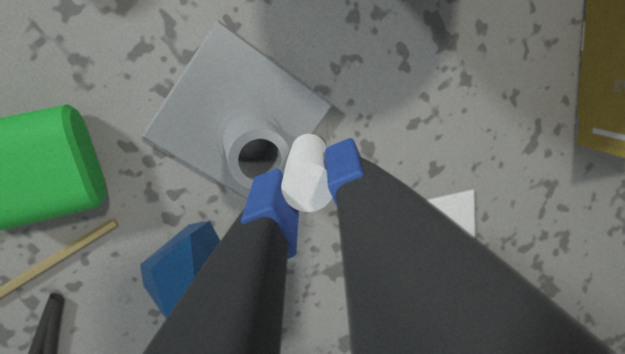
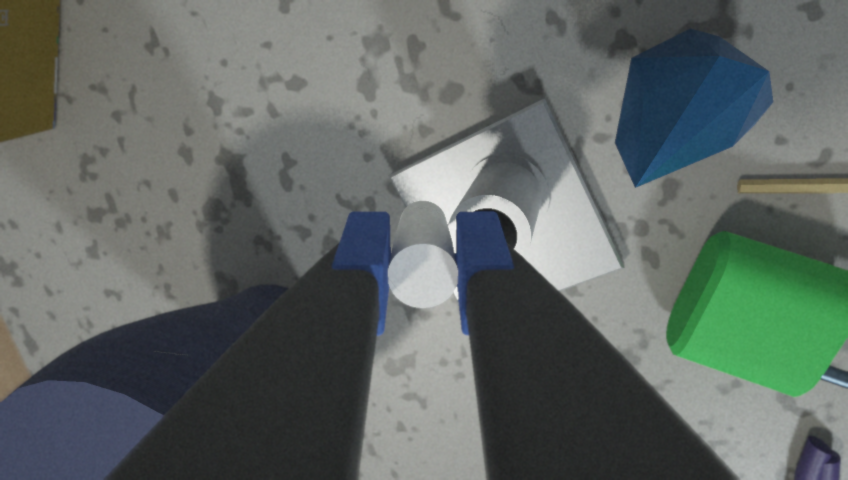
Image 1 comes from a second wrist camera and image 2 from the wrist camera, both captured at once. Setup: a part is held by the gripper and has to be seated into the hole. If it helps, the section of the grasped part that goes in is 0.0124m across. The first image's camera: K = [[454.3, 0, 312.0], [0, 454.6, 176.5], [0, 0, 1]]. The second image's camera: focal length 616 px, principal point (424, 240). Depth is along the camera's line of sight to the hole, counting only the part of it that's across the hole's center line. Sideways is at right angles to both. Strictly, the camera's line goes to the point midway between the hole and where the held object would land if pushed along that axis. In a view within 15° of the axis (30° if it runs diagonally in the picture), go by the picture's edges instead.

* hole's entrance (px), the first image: (260, 159)
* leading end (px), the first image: (308, 150)
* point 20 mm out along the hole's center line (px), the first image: (269, 178)
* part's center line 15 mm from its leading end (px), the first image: (308, 168)
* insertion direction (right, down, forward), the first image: [-0.23, -0.28, 0.93]
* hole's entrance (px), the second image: (488, 235)
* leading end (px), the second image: (423, 222)
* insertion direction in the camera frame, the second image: [0.25, -0.37, 0.90]
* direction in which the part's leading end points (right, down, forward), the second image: [0.00, -0.38, 0.92]
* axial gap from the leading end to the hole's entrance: 4 mm
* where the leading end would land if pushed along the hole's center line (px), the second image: (427, 216)
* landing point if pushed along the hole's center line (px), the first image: (305, 147)

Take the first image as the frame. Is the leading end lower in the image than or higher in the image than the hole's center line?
higher

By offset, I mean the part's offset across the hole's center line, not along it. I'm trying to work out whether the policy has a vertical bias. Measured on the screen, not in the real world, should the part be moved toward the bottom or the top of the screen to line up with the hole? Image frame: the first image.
Bottom

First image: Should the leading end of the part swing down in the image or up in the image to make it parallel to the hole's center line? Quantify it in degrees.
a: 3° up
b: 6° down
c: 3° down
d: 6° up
b

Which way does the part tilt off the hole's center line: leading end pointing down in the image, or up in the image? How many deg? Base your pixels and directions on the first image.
6° up

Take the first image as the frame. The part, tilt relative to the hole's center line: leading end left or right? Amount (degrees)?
14° right

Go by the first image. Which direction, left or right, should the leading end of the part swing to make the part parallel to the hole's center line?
left

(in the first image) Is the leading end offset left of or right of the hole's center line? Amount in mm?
14 mm right

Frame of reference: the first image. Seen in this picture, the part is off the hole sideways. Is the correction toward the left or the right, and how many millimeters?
Toward the left, 14 mm
